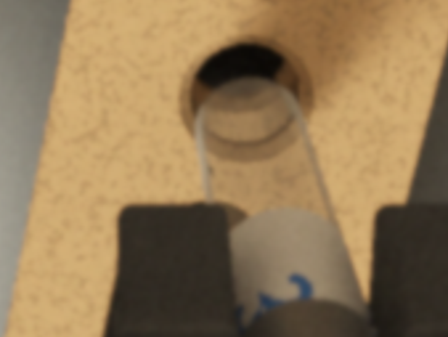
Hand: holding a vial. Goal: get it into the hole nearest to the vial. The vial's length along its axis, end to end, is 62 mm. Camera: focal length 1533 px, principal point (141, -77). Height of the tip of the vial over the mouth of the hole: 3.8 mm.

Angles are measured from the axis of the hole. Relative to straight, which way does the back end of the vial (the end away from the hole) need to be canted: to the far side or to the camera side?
Camera side
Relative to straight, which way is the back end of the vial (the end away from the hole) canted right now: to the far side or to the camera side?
Far side
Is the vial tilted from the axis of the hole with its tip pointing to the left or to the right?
Left
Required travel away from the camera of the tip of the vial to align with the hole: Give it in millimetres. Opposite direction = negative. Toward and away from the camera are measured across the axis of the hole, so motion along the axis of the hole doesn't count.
-2
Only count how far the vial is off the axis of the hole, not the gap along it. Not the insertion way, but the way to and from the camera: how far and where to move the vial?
2 mm closer to the camera
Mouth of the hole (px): (246, 99)
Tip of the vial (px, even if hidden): (248, 125)
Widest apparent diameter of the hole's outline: 113 px
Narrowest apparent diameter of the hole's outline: 105 px
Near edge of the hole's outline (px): (236, 47)
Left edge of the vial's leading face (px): (200, 134)
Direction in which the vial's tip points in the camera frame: [-0.04, -0.29, 0.96]
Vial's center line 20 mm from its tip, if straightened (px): (262, 201)
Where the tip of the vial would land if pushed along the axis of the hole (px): (246, 113)
